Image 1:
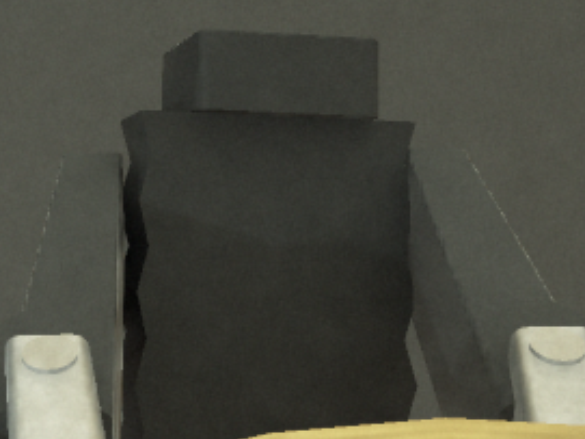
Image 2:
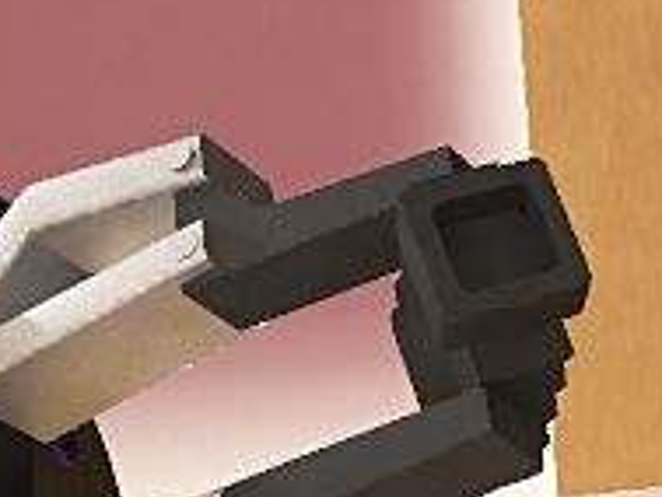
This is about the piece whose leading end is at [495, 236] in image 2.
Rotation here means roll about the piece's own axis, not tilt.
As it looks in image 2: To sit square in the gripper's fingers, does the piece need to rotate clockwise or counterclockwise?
clockwise
